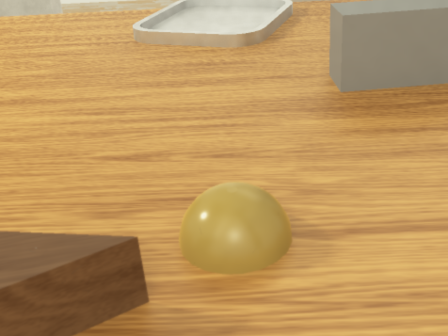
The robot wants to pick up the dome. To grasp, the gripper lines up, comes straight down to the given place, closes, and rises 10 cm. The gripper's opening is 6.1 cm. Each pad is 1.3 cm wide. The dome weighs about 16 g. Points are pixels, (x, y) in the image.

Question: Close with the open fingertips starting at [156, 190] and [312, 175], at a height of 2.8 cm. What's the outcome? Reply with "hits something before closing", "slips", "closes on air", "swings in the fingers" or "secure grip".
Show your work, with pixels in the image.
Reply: Way in: clear.
Between the pads: nothing. They close 0.5 cm short of it.
Answer: closes on air
